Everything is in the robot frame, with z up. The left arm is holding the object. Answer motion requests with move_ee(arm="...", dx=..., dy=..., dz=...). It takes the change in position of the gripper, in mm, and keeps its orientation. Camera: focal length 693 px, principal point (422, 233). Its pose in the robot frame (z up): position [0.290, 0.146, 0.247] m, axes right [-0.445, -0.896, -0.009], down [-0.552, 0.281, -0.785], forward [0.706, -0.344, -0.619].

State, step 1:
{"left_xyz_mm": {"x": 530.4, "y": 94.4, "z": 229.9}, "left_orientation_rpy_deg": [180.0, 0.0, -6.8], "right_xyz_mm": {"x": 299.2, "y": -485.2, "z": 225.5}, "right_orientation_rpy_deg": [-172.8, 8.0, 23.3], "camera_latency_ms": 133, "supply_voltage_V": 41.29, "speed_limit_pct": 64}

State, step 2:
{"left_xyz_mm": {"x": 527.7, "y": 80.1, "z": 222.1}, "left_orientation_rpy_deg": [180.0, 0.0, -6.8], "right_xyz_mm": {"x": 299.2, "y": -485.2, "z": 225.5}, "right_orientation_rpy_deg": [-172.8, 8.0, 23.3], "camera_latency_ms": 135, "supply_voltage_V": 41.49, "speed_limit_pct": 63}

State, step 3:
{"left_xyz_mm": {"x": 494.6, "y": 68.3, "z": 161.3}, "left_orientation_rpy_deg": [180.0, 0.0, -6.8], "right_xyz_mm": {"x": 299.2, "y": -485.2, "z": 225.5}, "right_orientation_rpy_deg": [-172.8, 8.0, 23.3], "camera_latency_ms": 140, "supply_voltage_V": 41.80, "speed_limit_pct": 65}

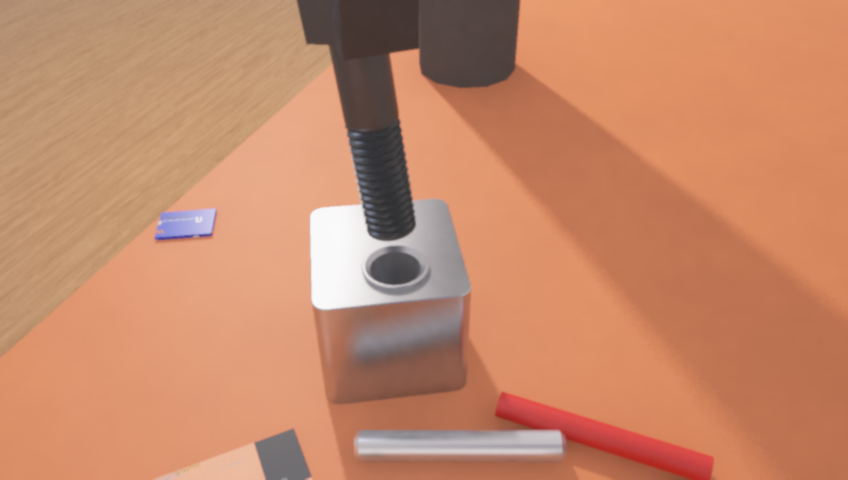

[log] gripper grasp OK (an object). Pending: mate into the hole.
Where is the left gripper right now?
{"x": 494.6, "y": 68.3, "z": 161.3}
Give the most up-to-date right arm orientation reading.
[-172.8, 8.0, 23.3]
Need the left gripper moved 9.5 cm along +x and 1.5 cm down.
move_ee(arm="left", dx=95.0, dy=0.0, dz=-15.0)
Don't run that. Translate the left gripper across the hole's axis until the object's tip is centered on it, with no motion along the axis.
move_ee(arm="left", dx=3.4, dy=-2.3, dz=0.0)
